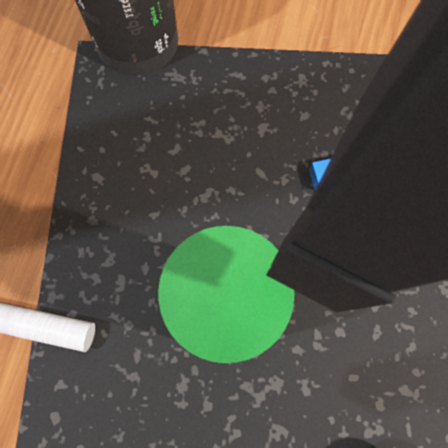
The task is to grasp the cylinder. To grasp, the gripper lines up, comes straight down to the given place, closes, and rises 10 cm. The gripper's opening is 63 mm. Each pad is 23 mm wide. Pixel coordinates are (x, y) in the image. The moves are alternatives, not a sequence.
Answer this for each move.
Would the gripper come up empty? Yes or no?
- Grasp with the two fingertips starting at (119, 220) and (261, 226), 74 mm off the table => Yes
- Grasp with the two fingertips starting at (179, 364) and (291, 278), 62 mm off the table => No
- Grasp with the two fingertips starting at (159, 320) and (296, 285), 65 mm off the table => No
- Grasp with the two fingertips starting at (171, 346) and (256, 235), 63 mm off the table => No
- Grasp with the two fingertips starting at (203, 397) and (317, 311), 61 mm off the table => Yes
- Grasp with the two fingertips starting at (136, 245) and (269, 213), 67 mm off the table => Yes
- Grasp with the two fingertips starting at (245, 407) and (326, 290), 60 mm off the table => Yes
